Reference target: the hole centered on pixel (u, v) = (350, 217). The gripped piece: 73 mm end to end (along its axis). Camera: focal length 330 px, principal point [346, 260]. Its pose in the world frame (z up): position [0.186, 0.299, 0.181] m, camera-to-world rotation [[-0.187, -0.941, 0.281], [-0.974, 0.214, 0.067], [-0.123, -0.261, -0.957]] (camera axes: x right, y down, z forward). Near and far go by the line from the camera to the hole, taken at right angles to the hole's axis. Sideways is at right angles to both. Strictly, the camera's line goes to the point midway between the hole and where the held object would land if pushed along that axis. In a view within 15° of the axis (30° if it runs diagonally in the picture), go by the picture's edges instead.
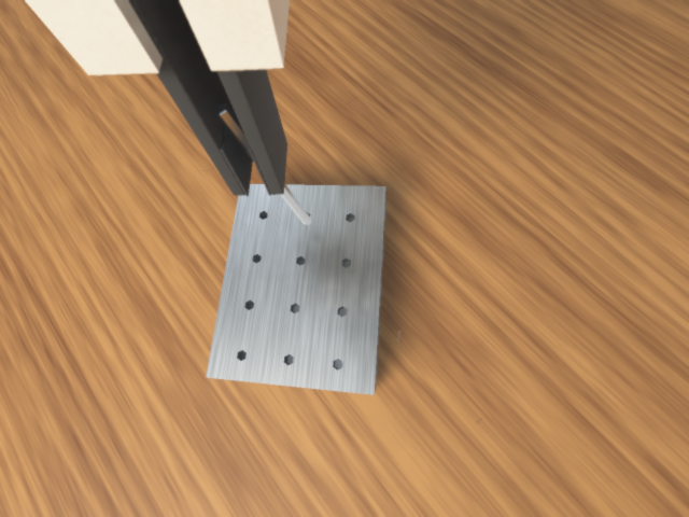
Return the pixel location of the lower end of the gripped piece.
[307, 221]
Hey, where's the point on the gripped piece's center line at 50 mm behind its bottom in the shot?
[259, 159]
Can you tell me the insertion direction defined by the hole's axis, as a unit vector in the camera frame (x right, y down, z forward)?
[0.12, 0.26, 0.96]
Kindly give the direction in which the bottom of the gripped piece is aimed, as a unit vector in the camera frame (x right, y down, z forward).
[0.22, 0.32, 0.92]
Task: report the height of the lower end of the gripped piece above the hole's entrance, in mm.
11 mm
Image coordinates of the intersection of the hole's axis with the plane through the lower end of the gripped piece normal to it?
[347, 209]
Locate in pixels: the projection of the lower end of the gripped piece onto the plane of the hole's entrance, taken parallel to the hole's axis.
[312, 229]
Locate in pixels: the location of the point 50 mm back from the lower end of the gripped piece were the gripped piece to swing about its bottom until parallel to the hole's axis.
[272, 166]
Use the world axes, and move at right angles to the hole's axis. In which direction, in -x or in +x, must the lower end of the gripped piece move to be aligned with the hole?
+x
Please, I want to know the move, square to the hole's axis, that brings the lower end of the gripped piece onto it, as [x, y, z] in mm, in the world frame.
[1.7, -20.3, 0.0]
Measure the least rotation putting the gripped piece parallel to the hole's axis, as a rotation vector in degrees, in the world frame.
[5, -5, 0]
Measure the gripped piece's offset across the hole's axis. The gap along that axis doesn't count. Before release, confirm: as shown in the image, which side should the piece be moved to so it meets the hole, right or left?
Right
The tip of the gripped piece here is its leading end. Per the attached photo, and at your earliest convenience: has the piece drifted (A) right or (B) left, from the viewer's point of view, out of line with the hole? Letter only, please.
B
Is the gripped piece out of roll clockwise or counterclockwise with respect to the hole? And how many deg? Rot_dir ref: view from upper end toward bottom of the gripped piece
Can't tell exactly from this view: somewhere between 5° clockwise and 28° counterclockwise. A closer look or another angle would help.
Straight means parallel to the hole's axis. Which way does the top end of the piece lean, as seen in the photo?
Left
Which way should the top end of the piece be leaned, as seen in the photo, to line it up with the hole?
Right
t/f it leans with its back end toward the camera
false
